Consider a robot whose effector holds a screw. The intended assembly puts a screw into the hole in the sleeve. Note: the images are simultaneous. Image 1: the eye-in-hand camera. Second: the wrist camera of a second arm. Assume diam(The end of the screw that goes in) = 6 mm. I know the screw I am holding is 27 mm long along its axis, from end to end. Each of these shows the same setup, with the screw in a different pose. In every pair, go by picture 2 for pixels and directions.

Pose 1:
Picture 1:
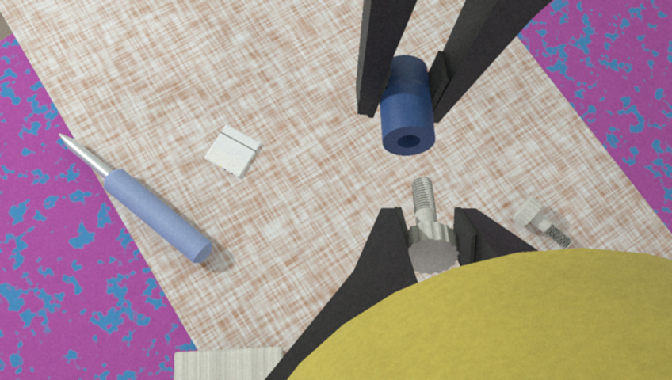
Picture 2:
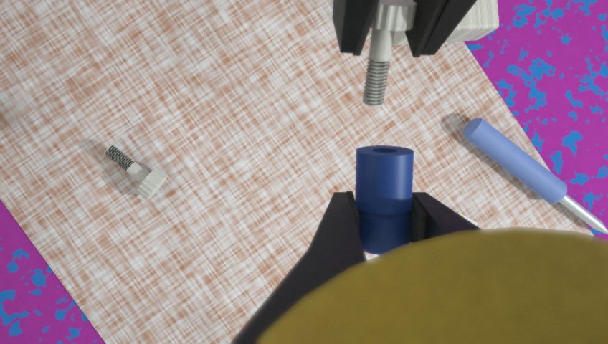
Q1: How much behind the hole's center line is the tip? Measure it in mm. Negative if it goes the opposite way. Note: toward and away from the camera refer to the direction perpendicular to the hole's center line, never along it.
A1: +1
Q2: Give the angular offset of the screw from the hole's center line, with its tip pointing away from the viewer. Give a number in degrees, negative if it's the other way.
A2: +14
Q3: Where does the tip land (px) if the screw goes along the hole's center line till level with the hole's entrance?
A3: [371, 149]

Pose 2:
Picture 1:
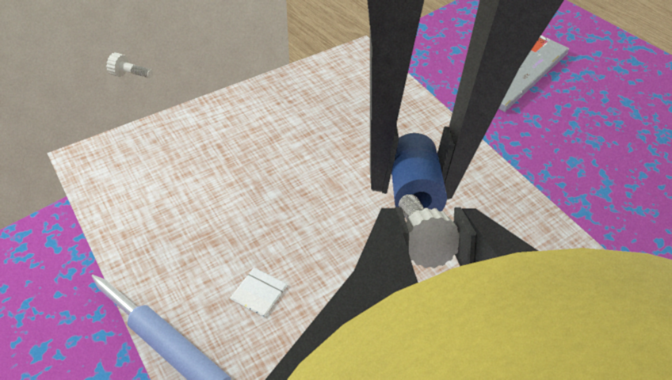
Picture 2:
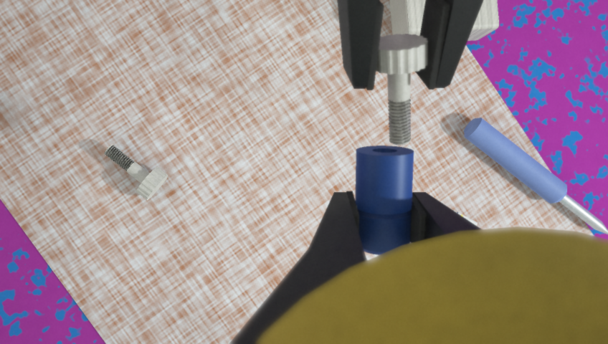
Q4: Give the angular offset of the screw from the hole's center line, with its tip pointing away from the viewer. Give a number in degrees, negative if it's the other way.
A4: +17
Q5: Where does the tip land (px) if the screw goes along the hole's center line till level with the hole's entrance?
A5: [399, 150]

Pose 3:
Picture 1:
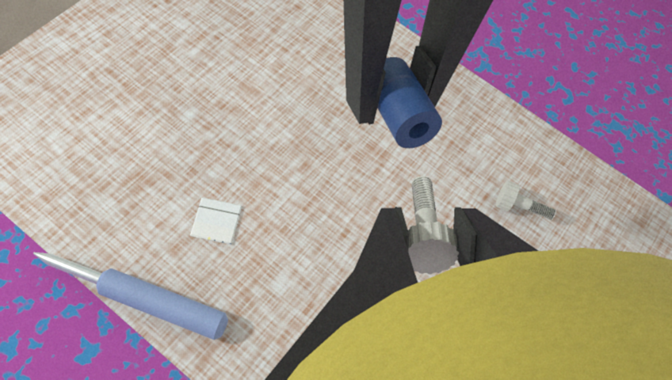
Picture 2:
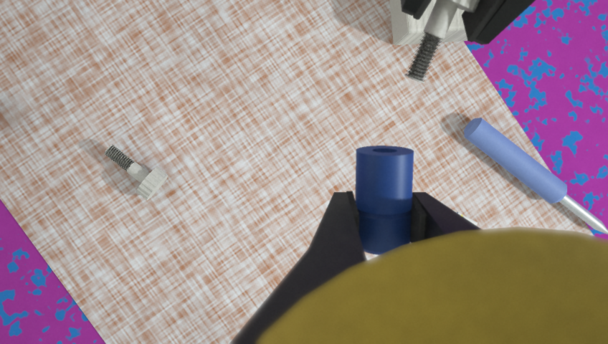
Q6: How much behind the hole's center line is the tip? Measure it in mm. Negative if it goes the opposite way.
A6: +3
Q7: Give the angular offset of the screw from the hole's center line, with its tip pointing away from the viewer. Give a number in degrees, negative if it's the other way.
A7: 0
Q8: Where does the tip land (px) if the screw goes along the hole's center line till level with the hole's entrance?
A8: [411, 149]

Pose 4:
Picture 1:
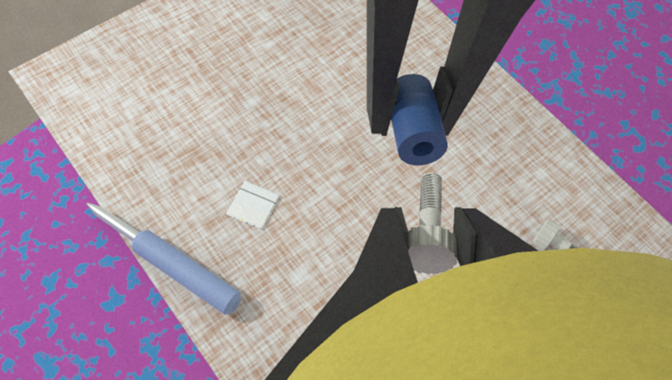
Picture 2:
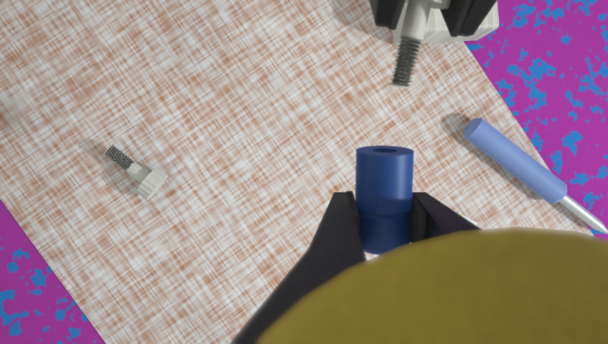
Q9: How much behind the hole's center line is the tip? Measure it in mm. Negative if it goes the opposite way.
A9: -6
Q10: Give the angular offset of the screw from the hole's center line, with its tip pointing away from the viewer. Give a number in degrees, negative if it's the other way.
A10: -4
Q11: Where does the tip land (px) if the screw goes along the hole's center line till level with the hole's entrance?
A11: [397, 154]

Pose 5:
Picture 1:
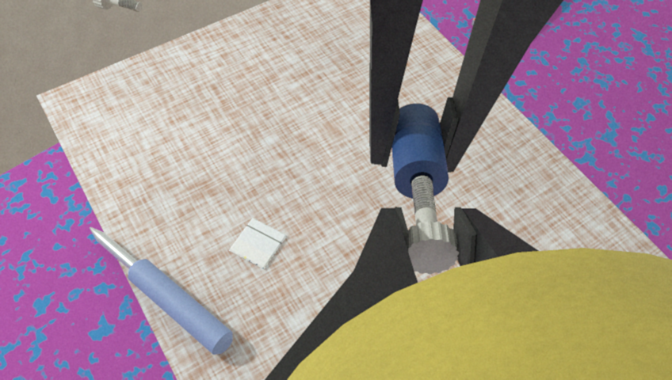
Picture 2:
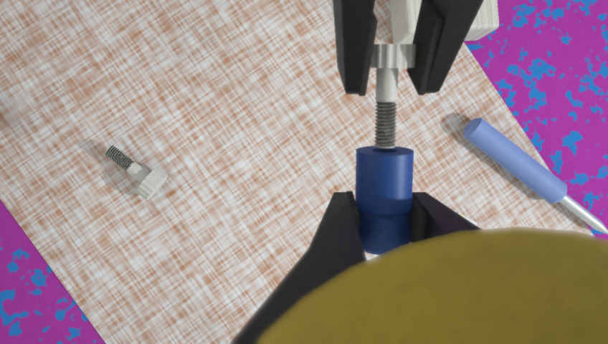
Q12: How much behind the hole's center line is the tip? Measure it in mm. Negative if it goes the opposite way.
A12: 0
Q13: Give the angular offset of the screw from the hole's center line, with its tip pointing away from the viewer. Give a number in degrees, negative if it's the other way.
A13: 0
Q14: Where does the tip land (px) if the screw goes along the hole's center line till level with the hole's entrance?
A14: [384, 150]

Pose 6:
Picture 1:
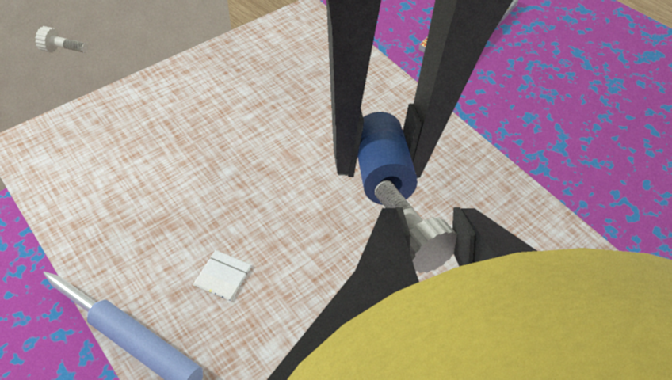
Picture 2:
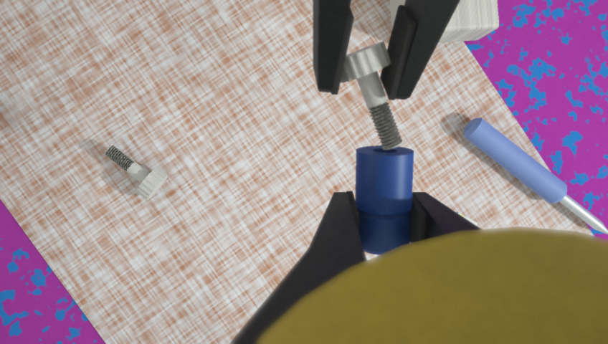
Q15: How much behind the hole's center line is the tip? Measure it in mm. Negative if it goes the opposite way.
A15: +1
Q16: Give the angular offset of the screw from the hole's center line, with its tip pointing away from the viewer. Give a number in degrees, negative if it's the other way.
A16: +4
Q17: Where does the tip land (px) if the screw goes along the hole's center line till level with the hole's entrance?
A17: [392, 150]
